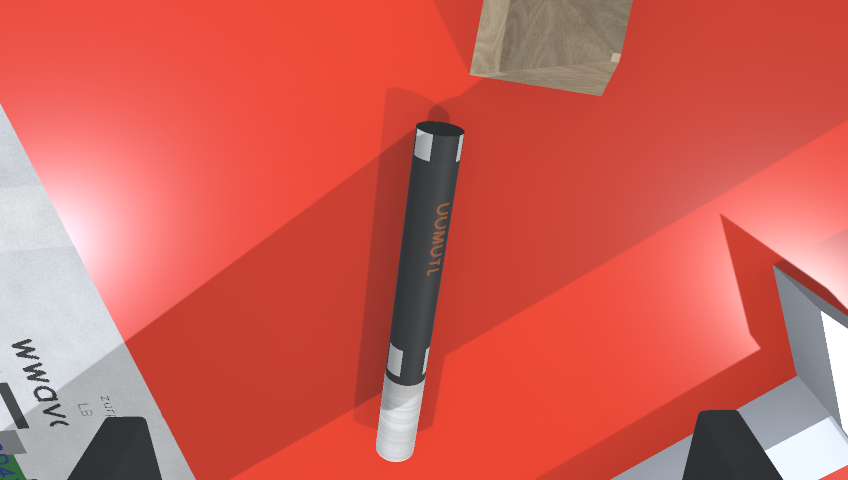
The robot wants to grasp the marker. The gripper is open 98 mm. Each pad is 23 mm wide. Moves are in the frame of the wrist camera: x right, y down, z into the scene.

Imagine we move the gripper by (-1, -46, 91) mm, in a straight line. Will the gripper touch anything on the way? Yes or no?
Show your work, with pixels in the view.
Path of the gripper's tip: (423, 464) to (420, 228)
Height above the table: 121 mm to 19 mm
Nothing is in the way.
Answer: No
